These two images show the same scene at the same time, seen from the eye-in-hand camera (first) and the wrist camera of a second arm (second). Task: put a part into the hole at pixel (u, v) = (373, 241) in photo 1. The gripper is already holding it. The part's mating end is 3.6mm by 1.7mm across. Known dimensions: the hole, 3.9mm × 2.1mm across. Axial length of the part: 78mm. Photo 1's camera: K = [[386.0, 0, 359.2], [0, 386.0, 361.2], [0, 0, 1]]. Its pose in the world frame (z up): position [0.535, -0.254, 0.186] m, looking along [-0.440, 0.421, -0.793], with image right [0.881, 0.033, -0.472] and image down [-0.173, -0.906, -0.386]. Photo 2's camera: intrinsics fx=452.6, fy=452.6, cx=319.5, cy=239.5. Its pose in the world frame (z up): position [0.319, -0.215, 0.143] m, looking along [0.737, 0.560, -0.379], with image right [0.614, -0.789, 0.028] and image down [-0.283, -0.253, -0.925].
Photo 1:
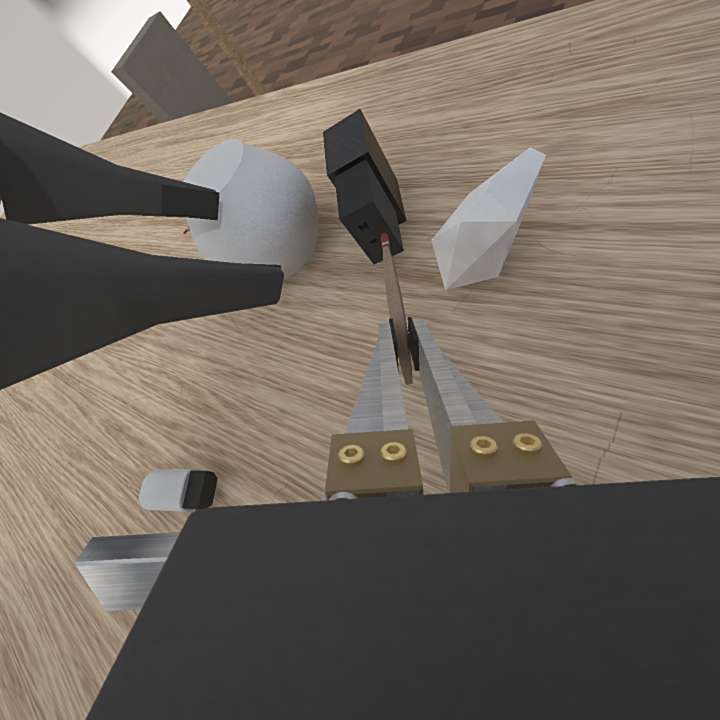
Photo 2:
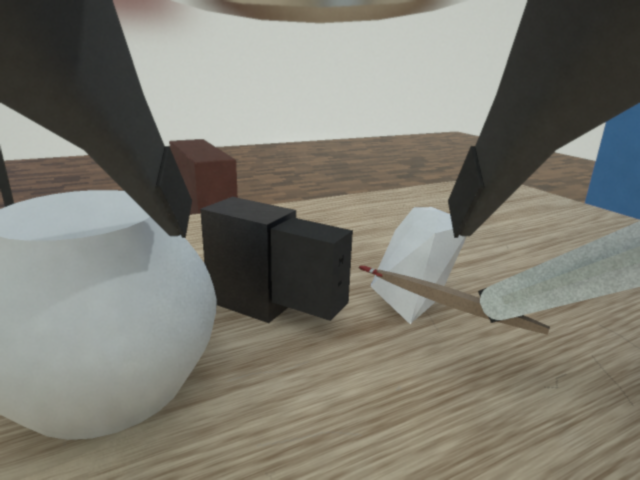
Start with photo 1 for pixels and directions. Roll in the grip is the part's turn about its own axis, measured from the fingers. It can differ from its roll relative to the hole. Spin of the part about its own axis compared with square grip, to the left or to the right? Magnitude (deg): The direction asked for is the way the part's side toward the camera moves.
Hard to tell from this view: probably between 38° left and 4° left. A closer look or another angle would help.
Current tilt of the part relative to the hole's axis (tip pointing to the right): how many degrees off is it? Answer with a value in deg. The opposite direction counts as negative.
1
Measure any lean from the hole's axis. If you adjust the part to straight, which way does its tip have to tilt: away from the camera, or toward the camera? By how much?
Away from the camera, 4 degrees
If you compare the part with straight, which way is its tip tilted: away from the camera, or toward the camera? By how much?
Toward the camera, 4 degrees
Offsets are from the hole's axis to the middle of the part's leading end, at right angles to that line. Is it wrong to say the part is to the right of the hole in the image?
No
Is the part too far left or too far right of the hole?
right
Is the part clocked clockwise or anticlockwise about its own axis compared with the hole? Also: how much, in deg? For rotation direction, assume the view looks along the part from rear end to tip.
Unclear from this view: probably between 26° clockwise and 8° anticlockwise. I'd look again from closer, or from another side.
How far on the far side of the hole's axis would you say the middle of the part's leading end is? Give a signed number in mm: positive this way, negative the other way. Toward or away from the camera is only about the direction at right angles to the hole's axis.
-8.4
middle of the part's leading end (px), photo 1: (383,234)
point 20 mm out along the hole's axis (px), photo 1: (378,270)
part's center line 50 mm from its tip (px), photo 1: (398,323)
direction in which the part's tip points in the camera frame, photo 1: [-0.10, -0.90, 0.42]
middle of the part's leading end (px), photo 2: (359,266)
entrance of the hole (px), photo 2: (339,283)
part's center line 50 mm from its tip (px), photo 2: (472,304)
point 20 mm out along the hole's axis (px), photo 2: (382,295)
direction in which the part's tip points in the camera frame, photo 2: [-0.85, -0.28, 0.44]
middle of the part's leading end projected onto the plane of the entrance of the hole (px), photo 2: (348,263)
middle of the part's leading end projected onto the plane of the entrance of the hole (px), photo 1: (382,226)
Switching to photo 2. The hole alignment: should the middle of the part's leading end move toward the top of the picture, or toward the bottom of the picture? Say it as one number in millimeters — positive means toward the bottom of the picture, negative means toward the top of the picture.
9.3
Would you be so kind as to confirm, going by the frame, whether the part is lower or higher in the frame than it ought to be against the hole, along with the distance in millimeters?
Higher, 9.3 mm
